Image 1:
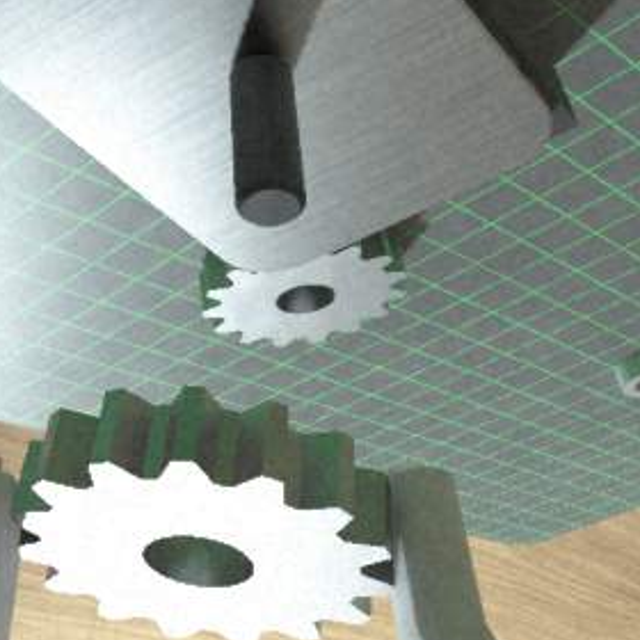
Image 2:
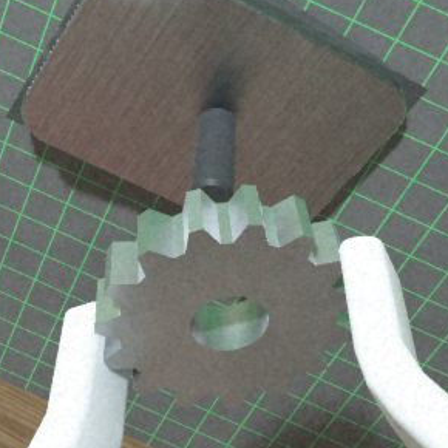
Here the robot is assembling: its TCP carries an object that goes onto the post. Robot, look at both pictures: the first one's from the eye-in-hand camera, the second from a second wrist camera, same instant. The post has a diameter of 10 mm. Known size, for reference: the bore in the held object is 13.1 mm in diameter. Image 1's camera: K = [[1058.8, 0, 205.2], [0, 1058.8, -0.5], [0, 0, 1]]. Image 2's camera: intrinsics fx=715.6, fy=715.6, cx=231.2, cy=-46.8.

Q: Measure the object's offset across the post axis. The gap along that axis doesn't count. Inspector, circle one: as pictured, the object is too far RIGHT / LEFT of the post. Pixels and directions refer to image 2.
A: Right
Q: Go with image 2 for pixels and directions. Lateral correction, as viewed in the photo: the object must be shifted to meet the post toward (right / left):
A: Left
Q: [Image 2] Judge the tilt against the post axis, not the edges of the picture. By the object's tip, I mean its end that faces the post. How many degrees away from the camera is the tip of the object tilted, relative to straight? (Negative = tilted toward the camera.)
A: 2.1°
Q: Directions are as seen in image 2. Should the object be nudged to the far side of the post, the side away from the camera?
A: Yes
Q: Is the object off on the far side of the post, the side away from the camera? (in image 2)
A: No
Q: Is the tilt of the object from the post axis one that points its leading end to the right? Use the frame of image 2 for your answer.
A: No
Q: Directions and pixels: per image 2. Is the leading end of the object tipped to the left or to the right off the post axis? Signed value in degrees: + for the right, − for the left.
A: -7.8
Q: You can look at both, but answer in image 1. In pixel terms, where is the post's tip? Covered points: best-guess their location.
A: (271, 208)
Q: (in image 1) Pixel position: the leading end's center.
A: (207, 489)
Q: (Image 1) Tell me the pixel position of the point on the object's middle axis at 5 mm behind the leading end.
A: (202, 531)
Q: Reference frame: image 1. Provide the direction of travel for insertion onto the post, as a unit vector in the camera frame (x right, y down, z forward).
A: [-0.01, -0.64, 0.77]
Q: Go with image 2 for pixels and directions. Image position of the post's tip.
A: (211, 198)
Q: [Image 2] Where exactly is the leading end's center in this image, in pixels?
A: (224, 281)
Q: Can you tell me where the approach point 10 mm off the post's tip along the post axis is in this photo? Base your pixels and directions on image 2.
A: (209, 233)
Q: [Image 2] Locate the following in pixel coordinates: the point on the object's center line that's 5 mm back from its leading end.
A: (227, 305)
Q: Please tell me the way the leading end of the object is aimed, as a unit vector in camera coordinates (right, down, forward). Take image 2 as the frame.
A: [-0.11, -0.42, 0.90]
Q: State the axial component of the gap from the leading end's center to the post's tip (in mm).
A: 33 mm
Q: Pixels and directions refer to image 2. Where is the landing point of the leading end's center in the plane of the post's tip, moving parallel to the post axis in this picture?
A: (230, 150)
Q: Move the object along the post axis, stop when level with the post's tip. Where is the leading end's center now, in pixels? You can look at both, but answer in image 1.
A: (204, 261)
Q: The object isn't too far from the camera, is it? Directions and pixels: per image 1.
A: Yes, it is.
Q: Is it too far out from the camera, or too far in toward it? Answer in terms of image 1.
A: Too far out from the camera, 11 mm.
